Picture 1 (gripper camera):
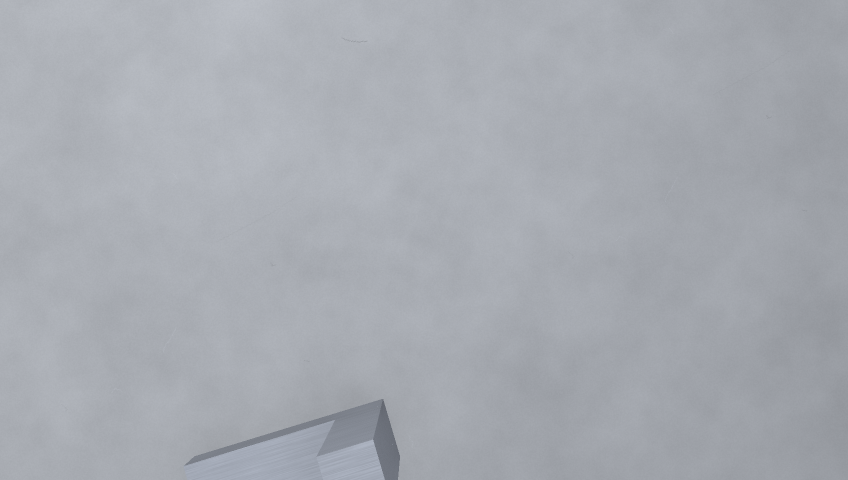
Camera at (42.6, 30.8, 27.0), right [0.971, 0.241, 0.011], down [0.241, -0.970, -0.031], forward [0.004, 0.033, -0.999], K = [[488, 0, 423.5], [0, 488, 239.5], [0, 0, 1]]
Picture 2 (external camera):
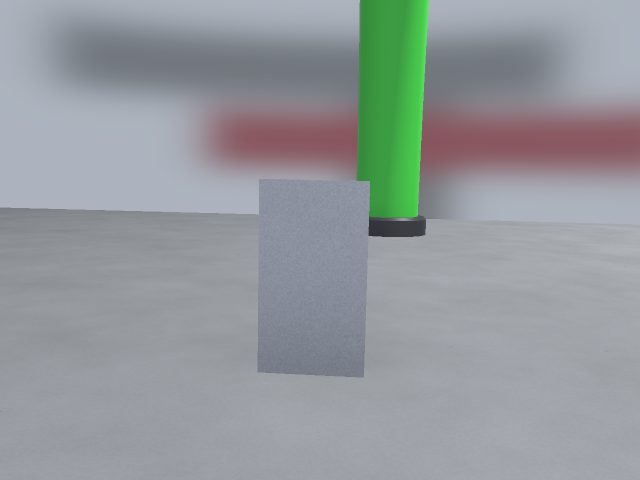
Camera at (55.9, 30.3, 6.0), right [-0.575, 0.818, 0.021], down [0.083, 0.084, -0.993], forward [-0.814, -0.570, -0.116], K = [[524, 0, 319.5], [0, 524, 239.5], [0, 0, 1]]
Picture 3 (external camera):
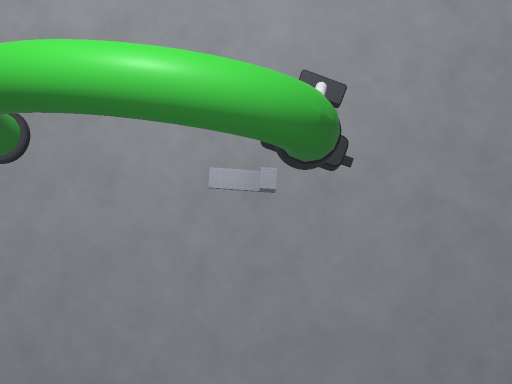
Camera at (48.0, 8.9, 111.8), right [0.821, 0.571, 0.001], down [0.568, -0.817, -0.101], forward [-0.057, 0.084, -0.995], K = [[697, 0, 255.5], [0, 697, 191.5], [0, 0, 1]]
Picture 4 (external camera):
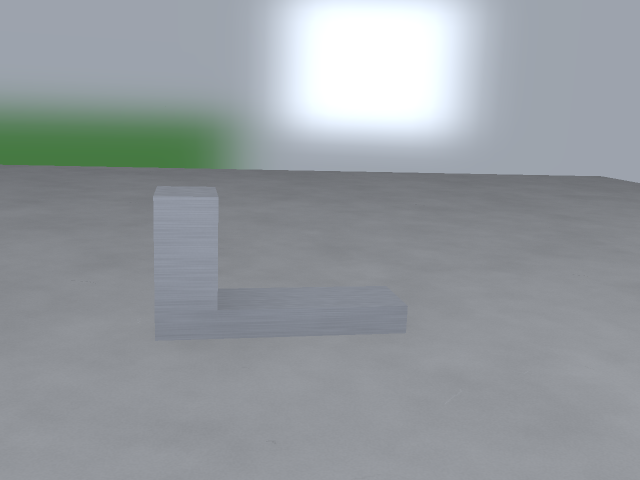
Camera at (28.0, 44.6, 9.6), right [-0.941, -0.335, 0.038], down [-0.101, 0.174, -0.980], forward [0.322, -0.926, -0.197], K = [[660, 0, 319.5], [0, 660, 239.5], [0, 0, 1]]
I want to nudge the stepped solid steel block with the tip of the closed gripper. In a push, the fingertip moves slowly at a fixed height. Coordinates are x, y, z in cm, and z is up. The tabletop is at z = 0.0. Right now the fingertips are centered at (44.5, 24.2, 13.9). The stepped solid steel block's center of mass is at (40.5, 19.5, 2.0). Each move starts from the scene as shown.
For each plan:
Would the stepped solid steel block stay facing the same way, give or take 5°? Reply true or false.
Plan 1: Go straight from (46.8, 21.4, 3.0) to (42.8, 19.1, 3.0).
false
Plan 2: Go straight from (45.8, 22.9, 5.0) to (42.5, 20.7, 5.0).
true
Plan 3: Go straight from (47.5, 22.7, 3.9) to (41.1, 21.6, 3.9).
false
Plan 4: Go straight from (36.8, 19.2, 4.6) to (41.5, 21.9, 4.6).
false
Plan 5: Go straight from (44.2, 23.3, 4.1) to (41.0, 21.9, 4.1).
false
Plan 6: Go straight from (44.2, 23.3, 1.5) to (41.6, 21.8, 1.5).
false
